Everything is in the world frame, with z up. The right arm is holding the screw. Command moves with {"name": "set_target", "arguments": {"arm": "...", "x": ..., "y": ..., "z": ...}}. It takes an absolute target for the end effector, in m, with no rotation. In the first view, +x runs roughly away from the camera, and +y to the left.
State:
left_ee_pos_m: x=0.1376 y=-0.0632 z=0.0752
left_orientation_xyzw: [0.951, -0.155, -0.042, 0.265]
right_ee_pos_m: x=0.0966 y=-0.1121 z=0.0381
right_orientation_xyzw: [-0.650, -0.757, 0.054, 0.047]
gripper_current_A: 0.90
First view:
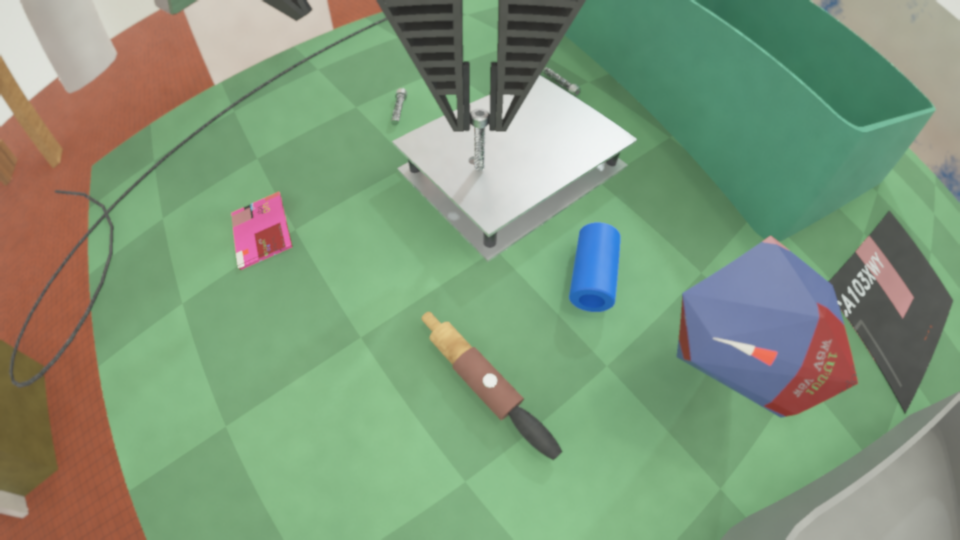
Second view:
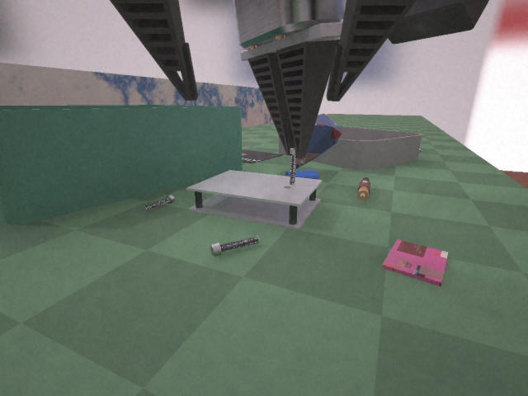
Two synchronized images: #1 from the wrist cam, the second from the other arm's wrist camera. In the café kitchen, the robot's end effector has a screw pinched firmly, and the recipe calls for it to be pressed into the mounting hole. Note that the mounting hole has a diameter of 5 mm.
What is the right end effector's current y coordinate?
-0.1121 m

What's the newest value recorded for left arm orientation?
[0.951, -0.155, -0.042, 0.265]

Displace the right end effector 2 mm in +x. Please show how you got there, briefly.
Now at x=0.0966 y=-0.1121 z=0.0381
Move by x=0.0020 y=0.0000 z=0.0000
x: 0.0966 + 0.0020 = 0.0986
y: -0.1121 + 0.0000 = -0.1121
z: 0.0381 + 0.0000 = 0.0381
Final answer: {"name": "set_target", "arguments": {"arm": "right", "x": 0.0986, "y": -0.1121, "z": 0.0381}}
